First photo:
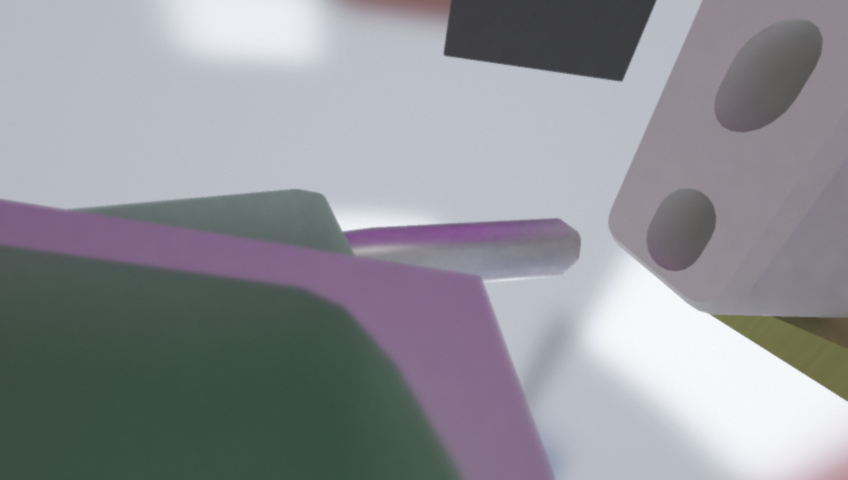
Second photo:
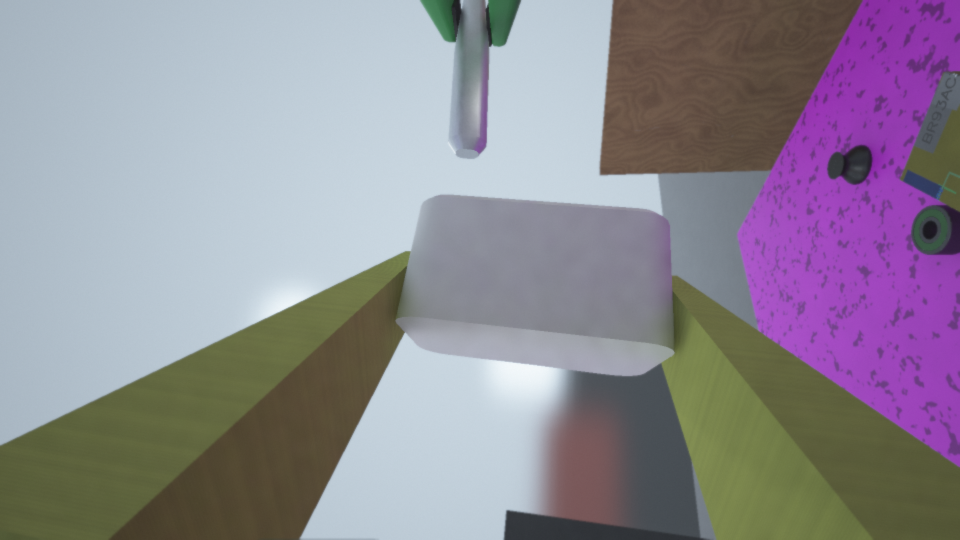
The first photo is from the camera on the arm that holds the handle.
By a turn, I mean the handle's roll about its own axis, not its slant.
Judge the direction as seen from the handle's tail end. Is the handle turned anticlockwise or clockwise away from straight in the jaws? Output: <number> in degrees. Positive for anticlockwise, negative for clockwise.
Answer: 14
